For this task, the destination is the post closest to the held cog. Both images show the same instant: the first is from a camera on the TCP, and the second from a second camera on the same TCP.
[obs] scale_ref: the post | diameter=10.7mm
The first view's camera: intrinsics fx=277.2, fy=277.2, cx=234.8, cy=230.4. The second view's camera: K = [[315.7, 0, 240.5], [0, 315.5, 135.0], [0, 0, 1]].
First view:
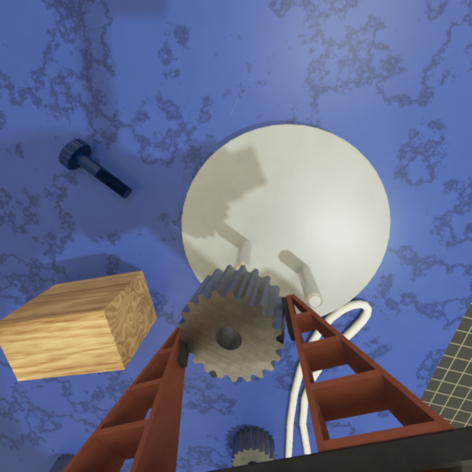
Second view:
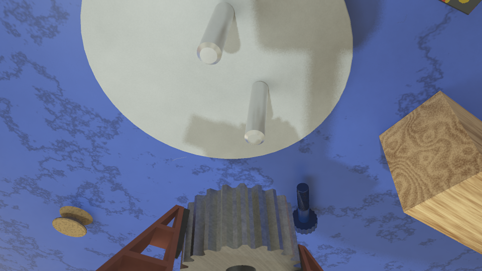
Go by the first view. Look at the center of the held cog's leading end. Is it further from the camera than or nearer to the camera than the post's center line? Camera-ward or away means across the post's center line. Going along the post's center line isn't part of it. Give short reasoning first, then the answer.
The first view: leading end at [240, 306], post at [241, 270]
The second view: leading end at [239, 213], post at [254, 139]
Let g be the gap along the axis, d the offset away from the first view's camera, and s the offset to the right in the first view
s ≈ 2.3 mm
In the first view it looks 16.6 mm out along the axis: 0.42 g + 0.91 d - 0.01 s = 16.6
In the second view it looks 30.8 mm out along the axis: 0.69 g - 0.49 d - 0.54 s = 30.8
Solving: g = 44.7 mm, d = -2.4 mm
Answer: nearer

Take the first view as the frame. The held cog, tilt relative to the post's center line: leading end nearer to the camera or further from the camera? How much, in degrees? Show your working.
Leading end at [240, 306]
20 mm back along its center line: [230, 333]
If it were straight, that would be at [237, 332]
The difference has a component of 2.5 px further from the camera
At about 2.09 px/mm, that's 2.5 / 2.09 = 1.2 mm
Its rear end leans asin(1.2 / 20) = 3° that way, so its leading end points nearer to the camera
Answer: nearer, 3°

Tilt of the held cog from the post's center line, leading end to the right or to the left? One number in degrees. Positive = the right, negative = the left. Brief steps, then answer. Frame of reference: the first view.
Leading end at [240, 306]
20 mm back along its center line: [230, 333]
If it were straight, that would be at [237, 332]
The difference has a component of 6.8 px to the left
At about 2.46 px/mm, that's 6.8 / 2.46 = 2.8 mm
Its rear end leans asin(2.8 / 20) = 8° that way, so its leading end points to the right
Answer: 8

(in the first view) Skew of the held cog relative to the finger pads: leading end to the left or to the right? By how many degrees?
right, 9°
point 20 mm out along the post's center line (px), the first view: [239, 285]
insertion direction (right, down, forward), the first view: [0.09, -0.28, 0.96]
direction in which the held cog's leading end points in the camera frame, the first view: [0.23, -0.31, 0.92]
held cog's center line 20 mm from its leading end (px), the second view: [240, 262]
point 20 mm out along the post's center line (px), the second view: [251, 169]
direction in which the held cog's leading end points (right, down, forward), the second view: [-0.03, -0.73, 0.69]
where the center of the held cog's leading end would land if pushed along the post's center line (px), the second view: [248, 138]
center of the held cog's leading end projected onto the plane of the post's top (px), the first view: [245, 267]
